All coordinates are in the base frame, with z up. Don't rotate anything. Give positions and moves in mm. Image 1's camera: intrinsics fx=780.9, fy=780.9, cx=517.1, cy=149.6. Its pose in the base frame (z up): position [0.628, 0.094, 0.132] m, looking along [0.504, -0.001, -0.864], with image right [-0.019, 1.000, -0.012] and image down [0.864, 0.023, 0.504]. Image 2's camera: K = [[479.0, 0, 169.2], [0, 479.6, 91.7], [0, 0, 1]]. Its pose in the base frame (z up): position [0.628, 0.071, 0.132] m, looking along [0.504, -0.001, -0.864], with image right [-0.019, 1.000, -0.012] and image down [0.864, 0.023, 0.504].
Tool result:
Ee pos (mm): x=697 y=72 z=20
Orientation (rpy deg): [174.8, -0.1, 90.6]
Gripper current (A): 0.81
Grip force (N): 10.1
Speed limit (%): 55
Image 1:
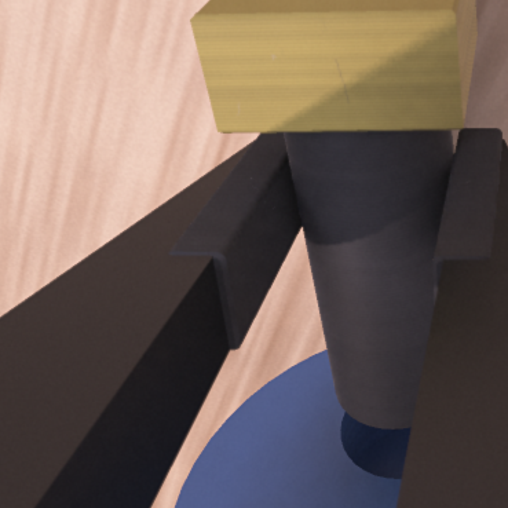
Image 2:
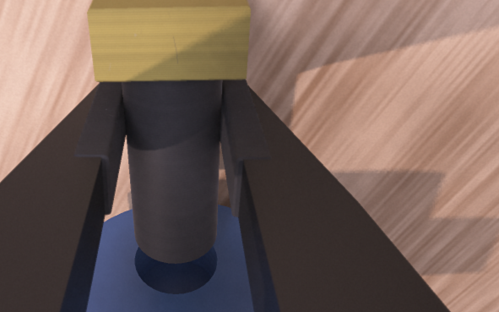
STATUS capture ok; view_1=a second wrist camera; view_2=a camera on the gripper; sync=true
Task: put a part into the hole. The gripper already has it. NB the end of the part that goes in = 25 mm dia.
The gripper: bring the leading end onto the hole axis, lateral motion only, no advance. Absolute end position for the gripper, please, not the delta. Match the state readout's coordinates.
x=697 y=72 z=20
